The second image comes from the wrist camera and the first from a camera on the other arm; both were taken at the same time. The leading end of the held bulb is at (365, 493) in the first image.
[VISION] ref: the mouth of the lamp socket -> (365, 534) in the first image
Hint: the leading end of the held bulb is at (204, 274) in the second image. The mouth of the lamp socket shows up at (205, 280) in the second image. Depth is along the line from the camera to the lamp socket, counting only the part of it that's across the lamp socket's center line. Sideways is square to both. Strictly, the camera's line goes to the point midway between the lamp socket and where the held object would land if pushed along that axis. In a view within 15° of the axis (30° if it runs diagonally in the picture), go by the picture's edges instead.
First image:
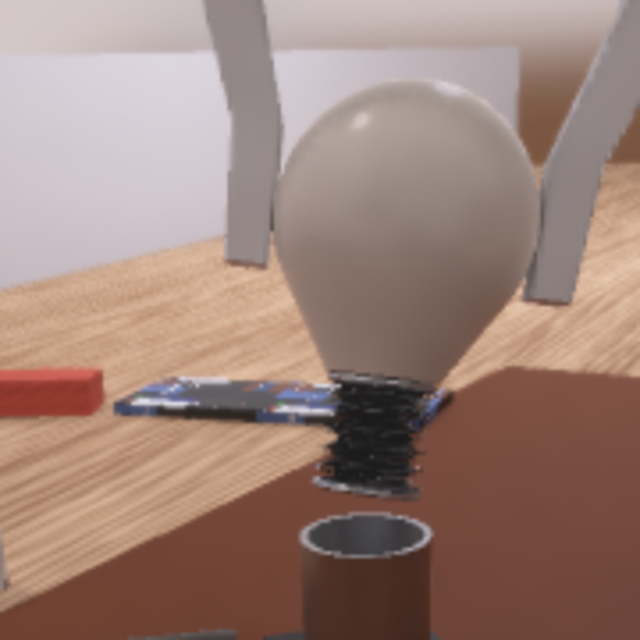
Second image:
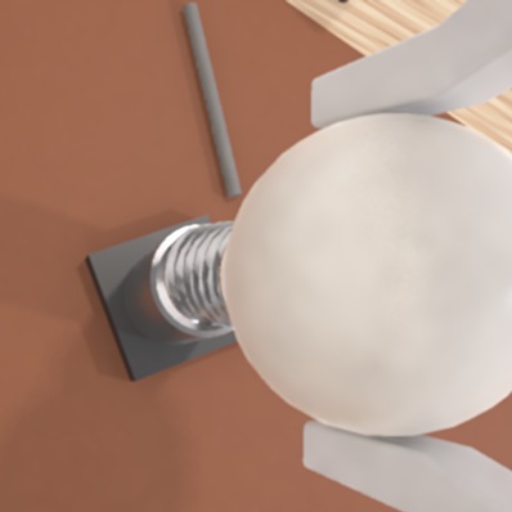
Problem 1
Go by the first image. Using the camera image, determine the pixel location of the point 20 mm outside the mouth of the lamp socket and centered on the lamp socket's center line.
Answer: (364, 451)

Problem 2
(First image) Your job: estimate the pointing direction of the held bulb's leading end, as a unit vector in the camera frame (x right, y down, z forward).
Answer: [-0.13, 0.97, 0.19]

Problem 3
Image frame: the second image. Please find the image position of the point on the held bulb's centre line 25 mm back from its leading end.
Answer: (265, 275)

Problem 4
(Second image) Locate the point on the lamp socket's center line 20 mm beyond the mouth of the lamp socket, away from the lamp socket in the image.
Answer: (231, 268)

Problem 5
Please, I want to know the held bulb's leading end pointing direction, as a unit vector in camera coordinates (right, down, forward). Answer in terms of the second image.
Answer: [-0.47, -0.05, 0.88]

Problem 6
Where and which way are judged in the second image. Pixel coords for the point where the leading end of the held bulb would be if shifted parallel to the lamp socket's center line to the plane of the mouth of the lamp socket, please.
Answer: (191, 280)

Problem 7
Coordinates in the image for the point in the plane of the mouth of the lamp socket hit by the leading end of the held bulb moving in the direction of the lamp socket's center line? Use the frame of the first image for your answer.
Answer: (366, 540)

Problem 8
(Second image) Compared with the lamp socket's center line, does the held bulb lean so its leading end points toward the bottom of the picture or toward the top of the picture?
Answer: Up

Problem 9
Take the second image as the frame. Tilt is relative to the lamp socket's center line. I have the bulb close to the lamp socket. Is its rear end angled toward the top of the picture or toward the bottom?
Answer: Bottom

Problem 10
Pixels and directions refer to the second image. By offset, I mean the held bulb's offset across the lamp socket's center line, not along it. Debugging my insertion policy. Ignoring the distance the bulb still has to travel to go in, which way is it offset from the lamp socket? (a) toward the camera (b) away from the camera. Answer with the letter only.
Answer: a

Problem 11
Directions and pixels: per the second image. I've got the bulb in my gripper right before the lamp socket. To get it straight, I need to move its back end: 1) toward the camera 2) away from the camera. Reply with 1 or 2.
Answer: 1

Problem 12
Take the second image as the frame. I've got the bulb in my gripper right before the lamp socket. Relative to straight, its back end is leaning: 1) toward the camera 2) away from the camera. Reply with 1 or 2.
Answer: 2
